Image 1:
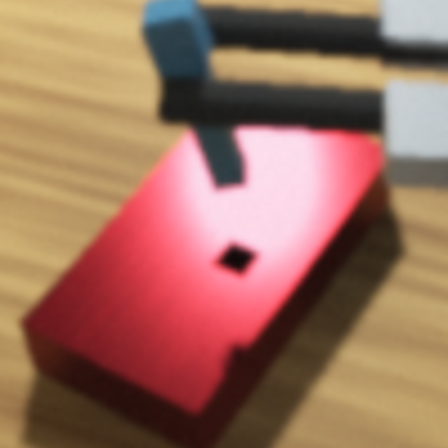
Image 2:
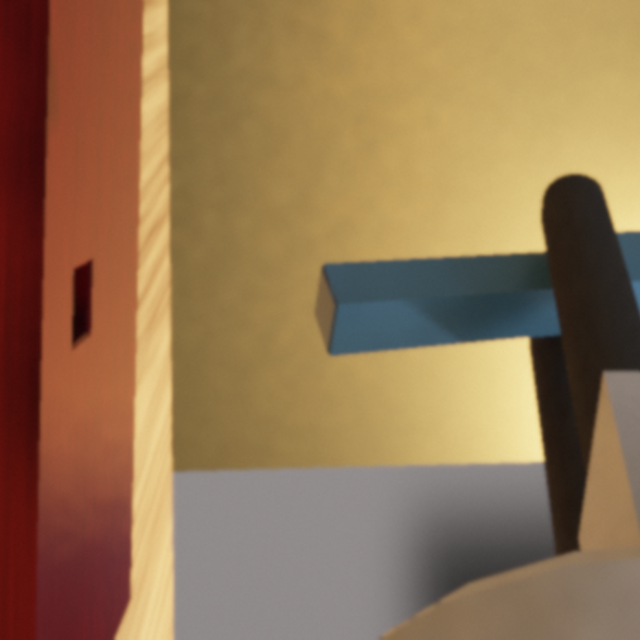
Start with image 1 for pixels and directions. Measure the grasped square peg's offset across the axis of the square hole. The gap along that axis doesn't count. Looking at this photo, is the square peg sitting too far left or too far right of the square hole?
It's sitting too far right.
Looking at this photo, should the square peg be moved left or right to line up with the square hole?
It should be moved left.
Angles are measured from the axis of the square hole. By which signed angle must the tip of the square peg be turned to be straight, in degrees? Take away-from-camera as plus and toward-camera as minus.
+7°
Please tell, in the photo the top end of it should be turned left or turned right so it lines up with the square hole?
right
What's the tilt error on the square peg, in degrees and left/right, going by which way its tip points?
12° right
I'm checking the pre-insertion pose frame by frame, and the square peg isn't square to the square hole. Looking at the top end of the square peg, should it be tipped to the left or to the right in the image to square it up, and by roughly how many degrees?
To the right, about 12°
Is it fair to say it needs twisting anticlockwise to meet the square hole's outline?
No
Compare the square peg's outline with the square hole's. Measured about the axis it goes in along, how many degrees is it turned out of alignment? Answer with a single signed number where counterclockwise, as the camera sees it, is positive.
+30 degrees
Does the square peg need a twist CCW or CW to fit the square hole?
It needs a 30° twist CW.
